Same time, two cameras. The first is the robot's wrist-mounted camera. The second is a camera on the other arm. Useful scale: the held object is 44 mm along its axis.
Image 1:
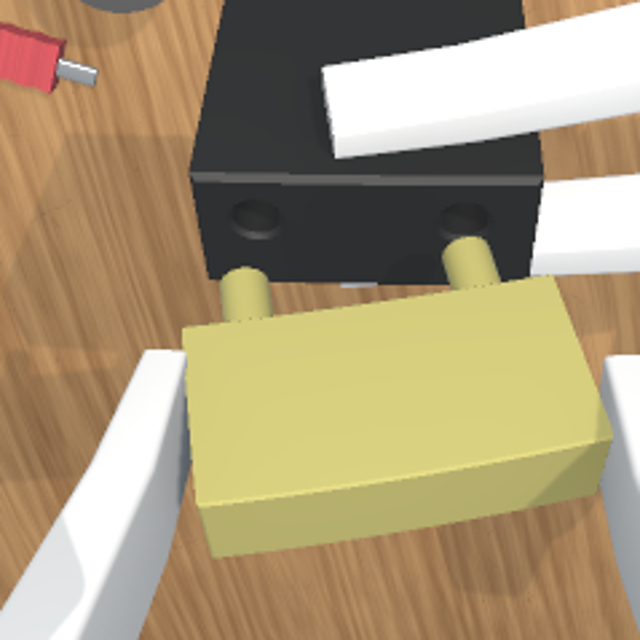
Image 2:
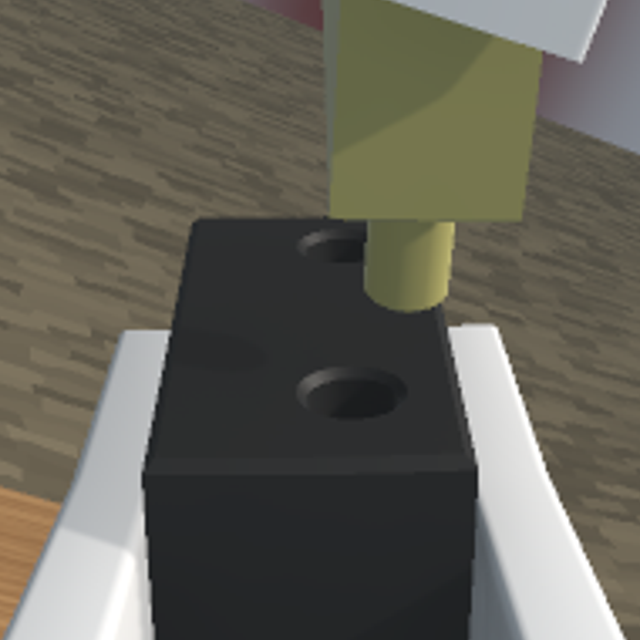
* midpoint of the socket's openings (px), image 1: (359, 222)
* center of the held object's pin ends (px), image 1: (355, 266)
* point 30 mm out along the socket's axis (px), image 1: (353, 368)
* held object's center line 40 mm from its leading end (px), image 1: (404, 480)
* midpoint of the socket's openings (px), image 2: (346, 310)
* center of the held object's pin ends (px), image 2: (394, 187)
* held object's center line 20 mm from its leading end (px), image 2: (407, 11)
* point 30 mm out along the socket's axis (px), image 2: (344, 36)
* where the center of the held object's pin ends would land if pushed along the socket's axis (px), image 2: (393, 309)
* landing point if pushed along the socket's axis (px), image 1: (358, 202)

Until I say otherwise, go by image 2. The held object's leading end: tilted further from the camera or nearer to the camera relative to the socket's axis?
further

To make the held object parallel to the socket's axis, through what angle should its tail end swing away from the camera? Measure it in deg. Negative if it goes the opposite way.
11

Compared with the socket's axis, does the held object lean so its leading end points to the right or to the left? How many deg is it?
left, 3 degrees

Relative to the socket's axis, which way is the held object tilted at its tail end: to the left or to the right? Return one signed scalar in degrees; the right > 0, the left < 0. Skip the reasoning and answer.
3
